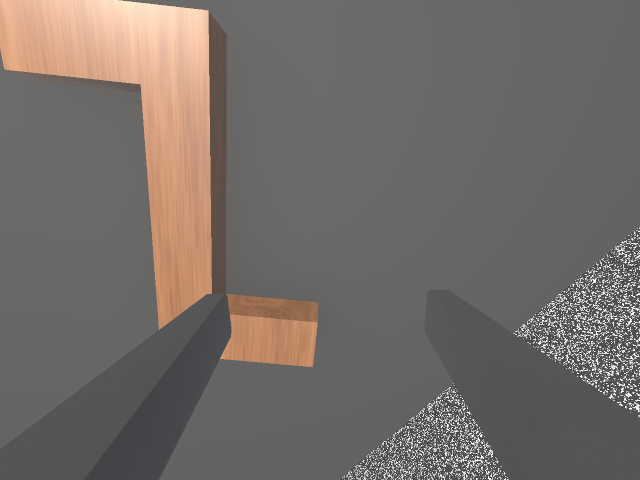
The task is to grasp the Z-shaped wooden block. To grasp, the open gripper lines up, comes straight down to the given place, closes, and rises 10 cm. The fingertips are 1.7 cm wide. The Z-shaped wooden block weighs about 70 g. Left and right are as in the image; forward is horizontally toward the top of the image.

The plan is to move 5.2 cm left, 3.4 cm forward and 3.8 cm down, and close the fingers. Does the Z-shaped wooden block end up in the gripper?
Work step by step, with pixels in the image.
Open fingertips: (135, 200) and (287, 197)
Their height above the table: 0.8 cm
Way in: clear.
The fingers overlap it by 1.1 cm from their tips.
Width at the pads: 2.7 cm
Once gripped, the pads press on it about 5° from head-on.
Weight: about 70 g
Center of mass: (190, 207), 0.4 cm horizontally from the middle of where it's gripped
The pads can hold that.
Answer: Yes.
